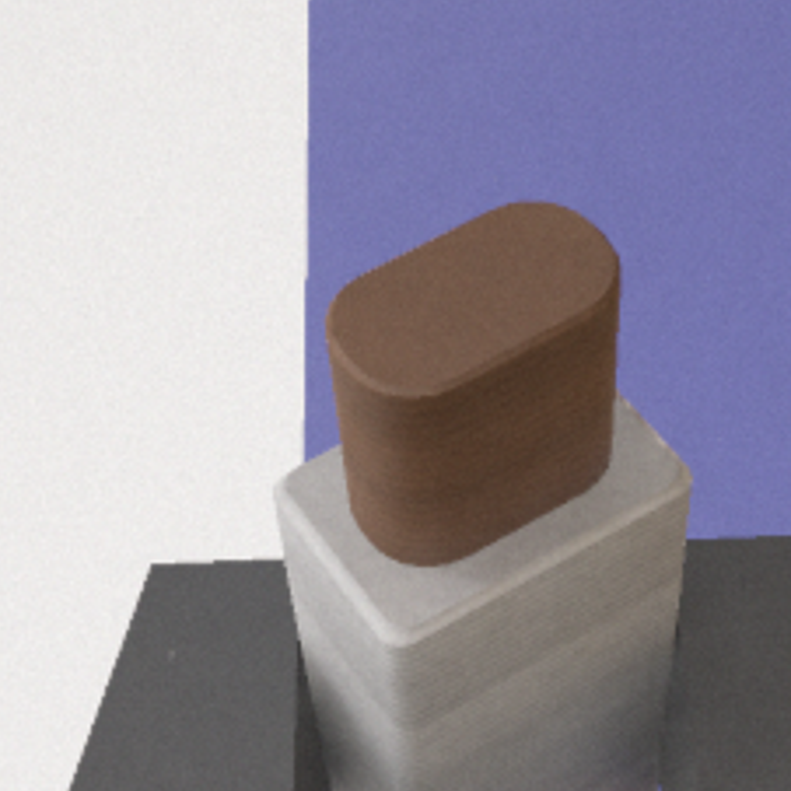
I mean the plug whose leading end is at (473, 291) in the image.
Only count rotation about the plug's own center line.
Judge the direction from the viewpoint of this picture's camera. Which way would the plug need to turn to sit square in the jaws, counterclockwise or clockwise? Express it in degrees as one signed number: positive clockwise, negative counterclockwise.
+31

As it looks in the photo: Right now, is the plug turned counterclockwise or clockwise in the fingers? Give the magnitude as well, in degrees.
31° counterclockwise
